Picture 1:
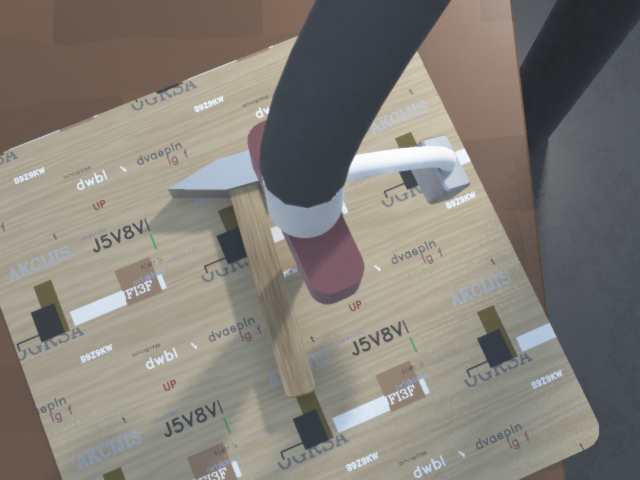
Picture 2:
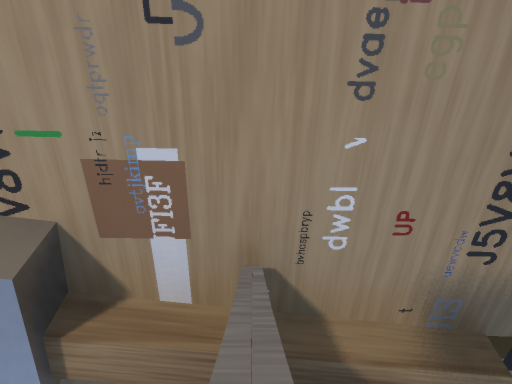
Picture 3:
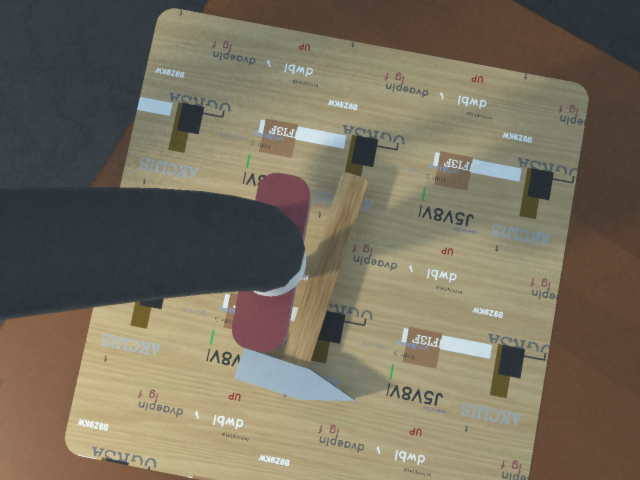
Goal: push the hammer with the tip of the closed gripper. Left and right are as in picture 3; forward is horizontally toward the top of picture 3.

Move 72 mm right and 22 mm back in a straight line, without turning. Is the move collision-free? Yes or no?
No
